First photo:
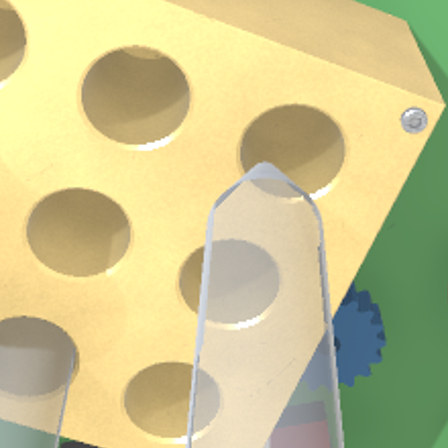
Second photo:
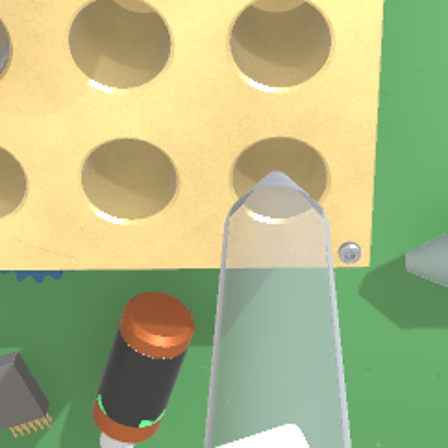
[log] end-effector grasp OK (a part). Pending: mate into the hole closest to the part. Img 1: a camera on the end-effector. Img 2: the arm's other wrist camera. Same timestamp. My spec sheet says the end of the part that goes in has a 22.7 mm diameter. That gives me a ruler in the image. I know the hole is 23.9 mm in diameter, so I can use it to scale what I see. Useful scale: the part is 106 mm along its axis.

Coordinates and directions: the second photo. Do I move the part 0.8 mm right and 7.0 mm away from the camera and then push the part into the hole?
Not yet. Swing the part's rear end 2 degrees away from the camera, pivoting on its leading end. Then make that move, and guide it straight in.
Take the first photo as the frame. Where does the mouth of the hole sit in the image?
(293, 154)
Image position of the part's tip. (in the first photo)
(264, 173)
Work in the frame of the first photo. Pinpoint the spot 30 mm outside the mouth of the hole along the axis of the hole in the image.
(304, 231)
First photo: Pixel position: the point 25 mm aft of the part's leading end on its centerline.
(264, 242)
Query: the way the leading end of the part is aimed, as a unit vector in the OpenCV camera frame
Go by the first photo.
[0.00, -0.34, 0.94]
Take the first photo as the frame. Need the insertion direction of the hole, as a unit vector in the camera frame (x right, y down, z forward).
[-0.05, -0.34, 0.94]
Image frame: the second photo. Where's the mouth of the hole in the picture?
(279, 181)
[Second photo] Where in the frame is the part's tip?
(276, 181)
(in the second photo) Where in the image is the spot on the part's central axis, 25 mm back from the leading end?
(276, 244)
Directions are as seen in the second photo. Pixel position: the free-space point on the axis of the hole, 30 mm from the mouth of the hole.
(283, 258)
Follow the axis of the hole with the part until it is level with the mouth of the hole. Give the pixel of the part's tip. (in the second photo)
(275, 157)
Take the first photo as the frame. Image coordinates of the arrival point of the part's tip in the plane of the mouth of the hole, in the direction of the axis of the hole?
(262, 148)
